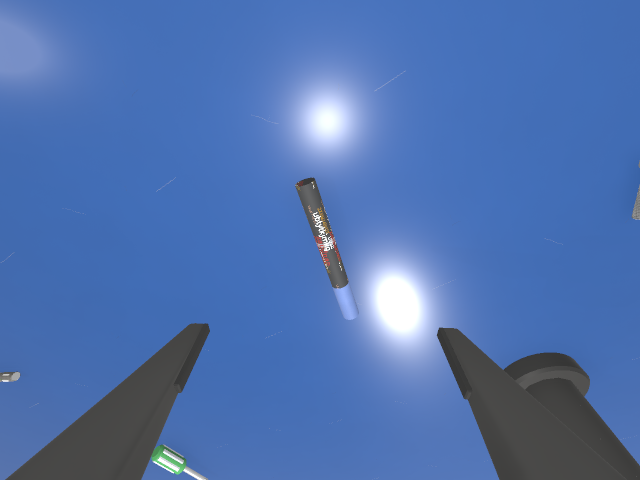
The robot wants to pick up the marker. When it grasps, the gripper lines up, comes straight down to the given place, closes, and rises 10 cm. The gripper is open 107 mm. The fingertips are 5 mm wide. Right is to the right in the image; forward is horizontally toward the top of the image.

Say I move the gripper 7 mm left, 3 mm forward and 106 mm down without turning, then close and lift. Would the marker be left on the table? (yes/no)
yes

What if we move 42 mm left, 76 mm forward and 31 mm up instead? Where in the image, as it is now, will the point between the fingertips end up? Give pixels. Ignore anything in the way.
[150, 203]

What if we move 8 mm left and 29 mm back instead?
[308, 368]
